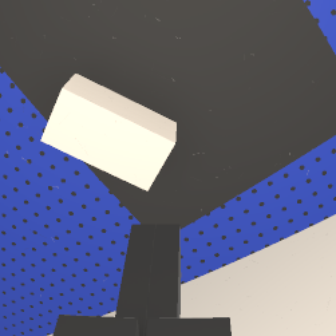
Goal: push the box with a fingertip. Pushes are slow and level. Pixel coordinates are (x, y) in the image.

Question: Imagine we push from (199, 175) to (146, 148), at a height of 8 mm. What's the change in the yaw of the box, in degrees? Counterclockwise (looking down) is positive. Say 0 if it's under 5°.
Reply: 0
